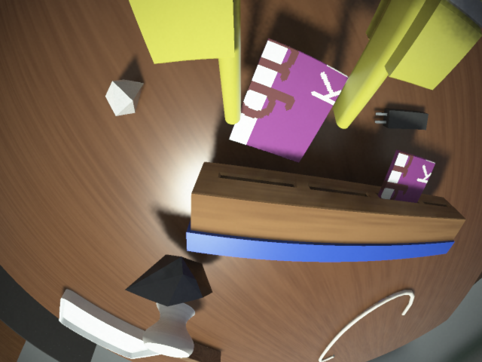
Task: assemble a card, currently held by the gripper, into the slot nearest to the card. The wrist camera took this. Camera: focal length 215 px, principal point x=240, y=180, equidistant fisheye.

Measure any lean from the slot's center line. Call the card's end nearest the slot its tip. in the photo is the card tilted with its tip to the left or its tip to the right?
left
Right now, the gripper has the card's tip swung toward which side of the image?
Left
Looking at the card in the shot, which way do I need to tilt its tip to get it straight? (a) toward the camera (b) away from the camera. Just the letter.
a
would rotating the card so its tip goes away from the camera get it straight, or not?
no
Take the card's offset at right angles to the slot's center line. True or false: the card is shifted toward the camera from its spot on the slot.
False
